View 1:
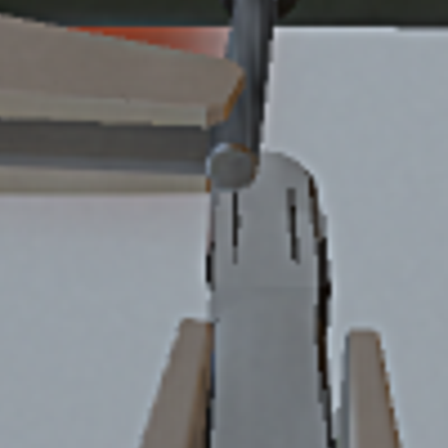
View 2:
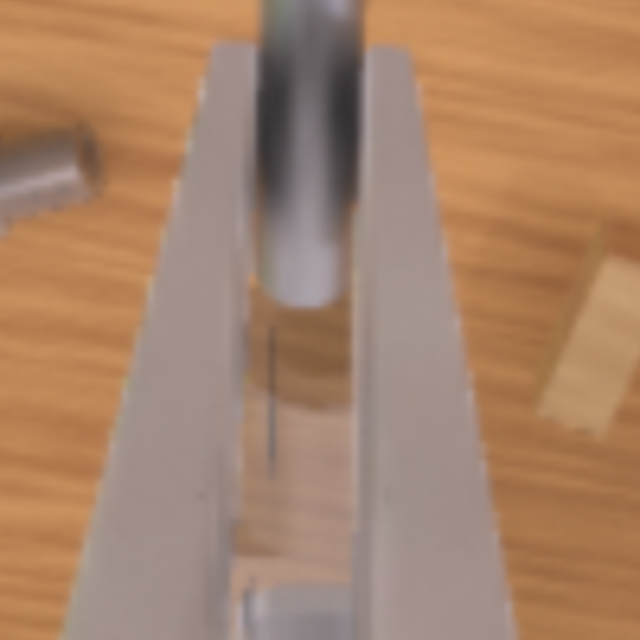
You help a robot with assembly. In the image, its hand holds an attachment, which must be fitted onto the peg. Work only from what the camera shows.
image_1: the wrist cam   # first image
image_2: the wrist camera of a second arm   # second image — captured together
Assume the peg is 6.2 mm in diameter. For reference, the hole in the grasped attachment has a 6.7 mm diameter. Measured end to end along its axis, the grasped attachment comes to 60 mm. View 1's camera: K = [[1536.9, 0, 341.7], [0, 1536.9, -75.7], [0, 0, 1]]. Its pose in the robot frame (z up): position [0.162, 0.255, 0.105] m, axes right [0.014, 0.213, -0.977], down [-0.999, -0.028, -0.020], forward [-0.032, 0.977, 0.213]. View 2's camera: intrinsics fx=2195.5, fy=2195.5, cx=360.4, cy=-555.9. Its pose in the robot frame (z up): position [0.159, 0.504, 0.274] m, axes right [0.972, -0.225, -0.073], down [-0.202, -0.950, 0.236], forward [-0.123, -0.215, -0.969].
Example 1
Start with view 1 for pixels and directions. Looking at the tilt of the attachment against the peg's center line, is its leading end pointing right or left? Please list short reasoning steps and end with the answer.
Leading end at (263, 200)
30 mm back along its center line: (267, 348)
If it were straight, that would be at (248, 355)
The difference has a component of 17.4 px right
At about 10.92 px/mm, that's 17.4 / 10.92 = 1.6 mm
Its back end leans asin(1.6 / 30) = 3° that way, so its leading end points left
Answer: Left

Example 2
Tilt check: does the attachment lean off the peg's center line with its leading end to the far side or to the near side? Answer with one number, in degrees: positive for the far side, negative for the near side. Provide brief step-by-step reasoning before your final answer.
Leading end at (263, 200)
30 mm back along its center line: (267, 348)
If it were straight, that would be at (248, 355)
The difference has a component of 7.9 px to the near side
At about 9.49 px/mm, that's 7.9 / 9.49 = 0.8 mm
Its back end leans asin(0.8 / 30) = 2° that way, so its leading end points to the far side
Answer: 2

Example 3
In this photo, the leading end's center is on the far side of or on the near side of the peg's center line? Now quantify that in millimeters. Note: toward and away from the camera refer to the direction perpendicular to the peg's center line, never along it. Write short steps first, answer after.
View 1: leading end at (263, 200), peg at (231, 169)
View 2: leading end at (320, 332), peg at (303, 273)
Let g be the gap along the axis, d the offset away from view 1's camera, and s the offset to the right in view 1
s ≈ 4.0 mm
In view 1 it looks 2.9 mm out along the axis: 0.45 g + 0.89 d - 0.02 s = 2.9
In view 2 it looks 3.6 mm out along the axis: 0.68 g + 0.07 d - 0.73 s = 3.6
Solving: g = 9.8 mm, d = -1.6 mm
Answer: 1.6 mm to the near side

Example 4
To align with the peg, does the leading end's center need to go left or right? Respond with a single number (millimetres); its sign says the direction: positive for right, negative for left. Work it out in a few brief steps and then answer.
Leading end at (263, 200), peg at (231, 169)
Gap along the axis ≈ 9.7 mm
Pushed straight on, it lands at (267, 160)
Its miss has a component of 34.8 px right
Scale that way ≈ 8.6 px/mm
Offset = 34.8 / 8.6 = 4.0 mm
Answer: -4.0

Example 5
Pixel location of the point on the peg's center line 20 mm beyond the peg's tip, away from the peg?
(218, 256)

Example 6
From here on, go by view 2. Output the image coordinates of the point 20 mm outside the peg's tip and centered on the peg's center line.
(295, 494)

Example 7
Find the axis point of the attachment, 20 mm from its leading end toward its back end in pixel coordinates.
(318, 524)

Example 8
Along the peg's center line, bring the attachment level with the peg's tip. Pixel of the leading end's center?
(324, 223)
